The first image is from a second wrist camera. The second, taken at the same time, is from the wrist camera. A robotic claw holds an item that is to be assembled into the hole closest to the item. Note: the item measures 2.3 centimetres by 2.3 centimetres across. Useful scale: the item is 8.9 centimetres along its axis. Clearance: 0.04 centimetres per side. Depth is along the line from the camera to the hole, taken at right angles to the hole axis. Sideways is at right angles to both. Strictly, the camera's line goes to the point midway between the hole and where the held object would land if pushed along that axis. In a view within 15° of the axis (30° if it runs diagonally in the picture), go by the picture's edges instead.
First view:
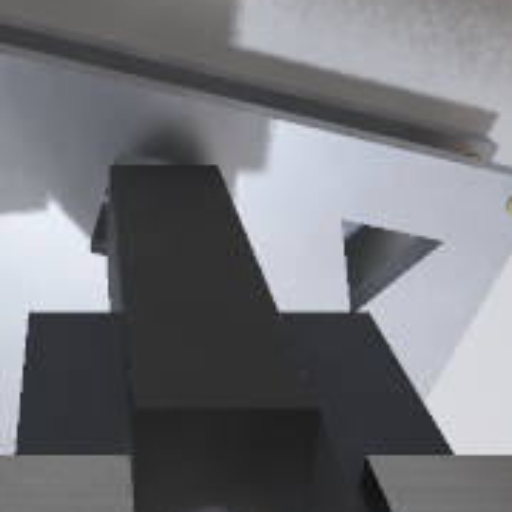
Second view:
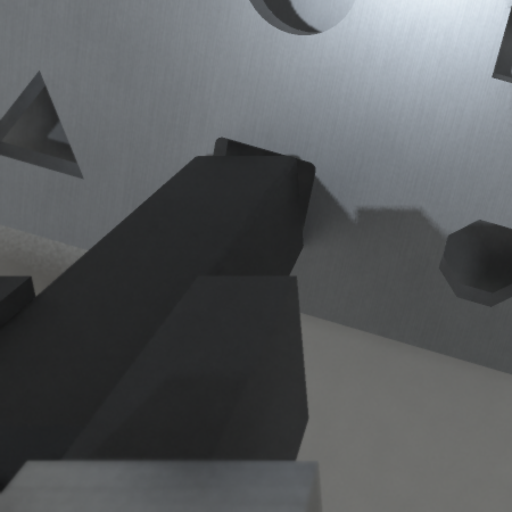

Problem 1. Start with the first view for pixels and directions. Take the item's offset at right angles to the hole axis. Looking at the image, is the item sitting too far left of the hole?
No
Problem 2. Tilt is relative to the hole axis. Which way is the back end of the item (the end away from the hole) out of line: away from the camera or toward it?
Toward it
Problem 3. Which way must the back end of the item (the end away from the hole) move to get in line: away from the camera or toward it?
Away from the camera
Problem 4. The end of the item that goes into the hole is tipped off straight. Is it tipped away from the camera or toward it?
away
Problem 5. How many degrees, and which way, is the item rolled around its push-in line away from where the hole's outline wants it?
15° counterclockwise.
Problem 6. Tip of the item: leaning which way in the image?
Right
